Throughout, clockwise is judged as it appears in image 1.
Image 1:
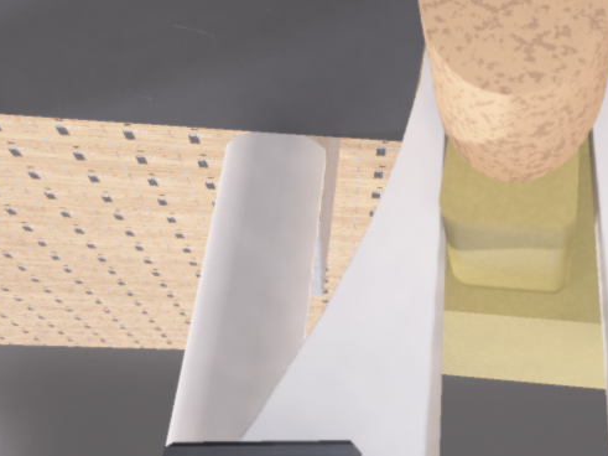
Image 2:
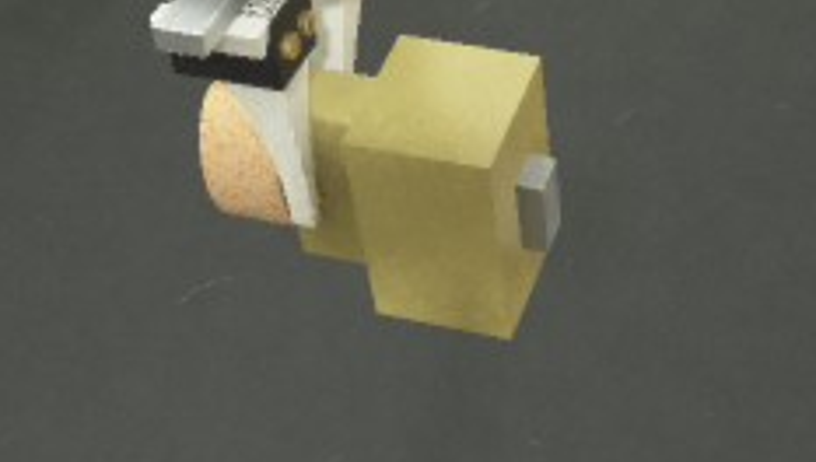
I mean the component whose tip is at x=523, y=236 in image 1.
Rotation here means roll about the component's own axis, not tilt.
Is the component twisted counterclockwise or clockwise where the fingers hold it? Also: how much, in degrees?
5.5° clockwise
